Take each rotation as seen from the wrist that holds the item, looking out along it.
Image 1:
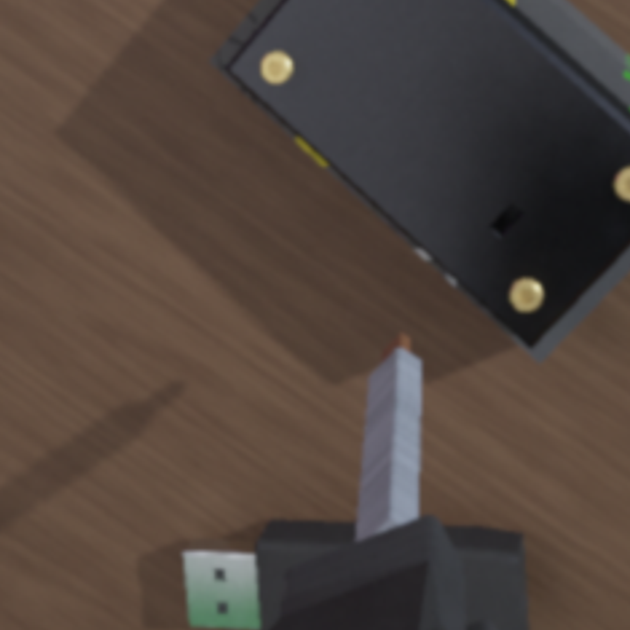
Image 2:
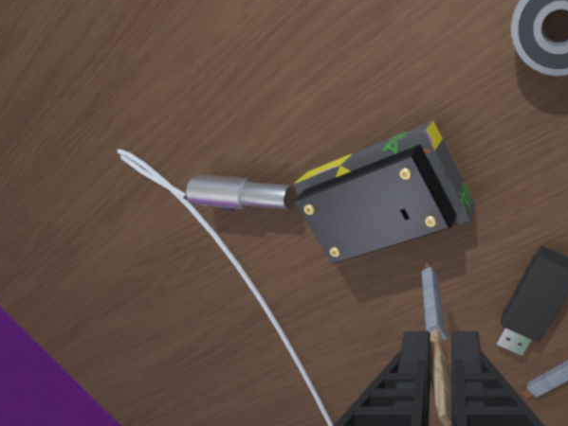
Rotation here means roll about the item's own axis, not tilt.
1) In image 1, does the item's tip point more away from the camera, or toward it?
away
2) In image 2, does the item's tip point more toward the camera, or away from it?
away
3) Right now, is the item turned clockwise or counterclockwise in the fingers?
counterclockwise
